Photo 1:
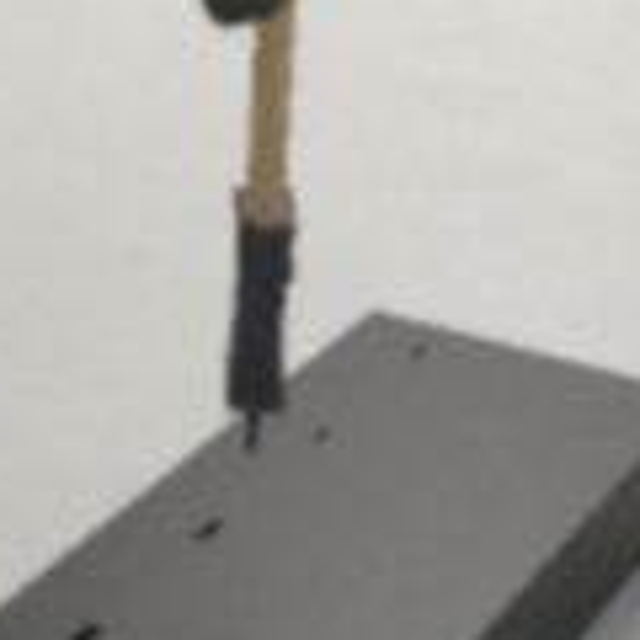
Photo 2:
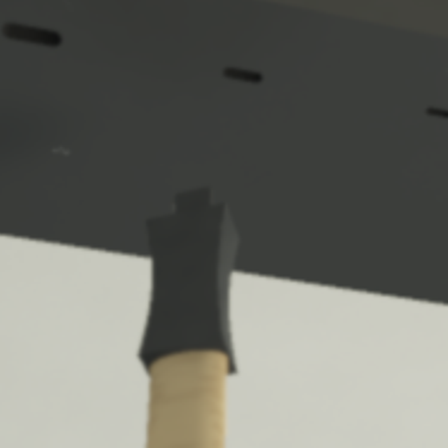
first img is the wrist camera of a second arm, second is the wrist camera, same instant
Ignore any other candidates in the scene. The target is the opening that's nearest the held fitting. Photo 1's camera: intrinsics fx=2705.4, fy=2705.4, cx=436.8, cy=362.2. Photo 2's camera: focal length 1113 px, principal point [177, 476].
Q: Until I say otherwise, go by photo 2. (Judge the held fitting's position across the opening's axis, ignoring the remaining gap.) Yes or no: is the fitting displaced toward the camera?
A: No
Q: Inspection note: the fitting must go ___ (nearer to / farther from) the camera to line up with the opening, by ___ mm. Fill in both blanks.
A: Nearer to, 4.8 mm
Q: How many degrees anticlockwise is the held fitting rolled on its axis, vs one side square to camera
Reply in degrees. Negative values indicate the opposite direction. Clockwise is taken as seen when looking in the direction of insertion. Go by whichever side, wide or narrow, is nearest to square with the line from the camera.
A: +18.5
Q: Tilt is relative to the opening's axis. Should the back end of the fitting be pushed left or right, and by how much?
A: Right, 2.3°
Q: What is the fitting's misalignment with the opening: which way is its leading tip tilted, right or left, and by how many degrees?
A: Right, 2.3 degrees
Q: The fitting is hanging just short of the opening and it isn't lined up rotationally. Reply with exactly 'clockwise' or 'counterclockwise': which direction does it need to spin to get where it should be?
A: clockwise
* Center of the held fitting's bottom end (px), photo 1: [251, 441]
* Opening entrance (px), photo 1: [209, 530]
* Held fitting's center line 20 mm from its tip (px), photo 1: [262, 244]
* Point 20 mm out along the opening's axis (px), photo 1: [216, 341]
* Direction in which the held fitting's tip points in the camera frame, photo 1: [-0.08, 0.88, 0.47]
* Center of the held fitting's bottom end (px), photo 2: [194, 193]
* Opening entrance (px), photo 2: [242, 75]
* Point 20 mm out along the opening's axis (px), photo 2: [250, 199]
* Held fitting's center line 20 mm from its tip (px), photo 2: [189, 335]
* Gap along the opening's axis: 13.3 mm
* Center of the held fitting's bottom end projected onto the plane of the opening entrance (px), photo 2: [192, 114]
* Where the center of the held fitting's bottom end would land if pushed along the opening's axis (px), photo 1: [245, 567]
